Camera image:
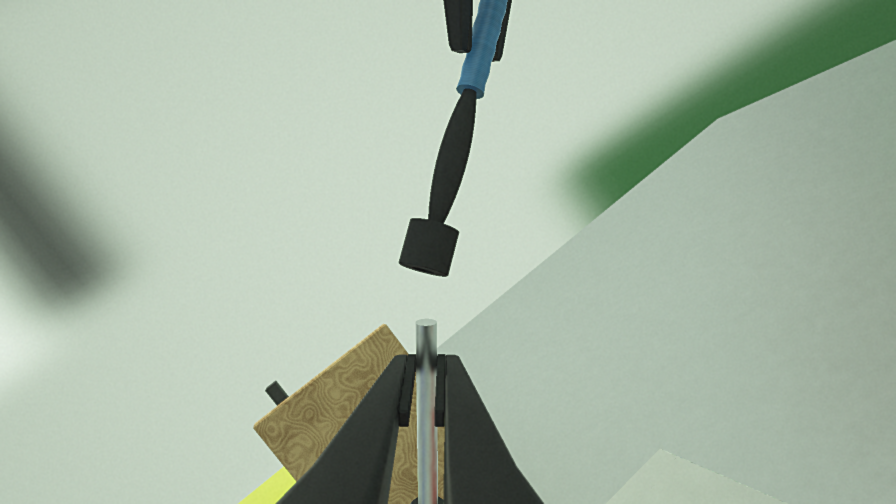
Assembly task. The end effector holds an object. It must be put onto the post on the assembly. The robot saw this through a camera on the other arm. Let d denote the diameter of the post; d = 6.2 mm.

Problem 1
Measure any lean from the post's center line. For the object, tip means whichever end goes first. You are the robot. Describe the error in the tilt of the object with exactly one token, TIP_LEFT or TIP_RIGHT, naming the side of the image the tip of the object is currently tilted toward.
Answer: TIP_LEFT
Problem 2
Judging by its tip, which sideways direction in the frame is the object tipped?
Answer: Left
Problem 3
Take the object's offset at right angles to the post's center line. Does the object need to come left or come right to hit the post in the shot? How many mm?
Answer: Right, 0.7 mm
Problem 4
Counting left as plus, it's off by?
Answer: 0.7 mm
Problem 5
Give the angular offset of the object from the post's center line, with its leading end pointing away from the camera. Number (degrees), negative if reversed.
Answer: -20
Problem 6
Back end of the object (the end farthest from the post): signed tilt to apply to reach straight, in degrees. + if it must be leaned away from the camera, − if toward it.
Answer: -20°
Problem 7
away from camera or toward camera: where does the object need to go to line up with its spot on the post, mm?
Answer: toward camera, 2.4 mm
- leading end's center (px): (423, 270)
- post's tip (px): (426, 322)
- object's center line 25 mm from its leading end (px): (444, 187)
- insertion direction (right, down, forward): [0.00, 0.98, 0.22]
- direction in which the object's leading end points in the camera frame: [-0.25, 0.96, -0.14]
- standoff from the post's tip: 14.6 mm
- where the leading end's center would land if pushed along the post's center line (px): (423, 319)
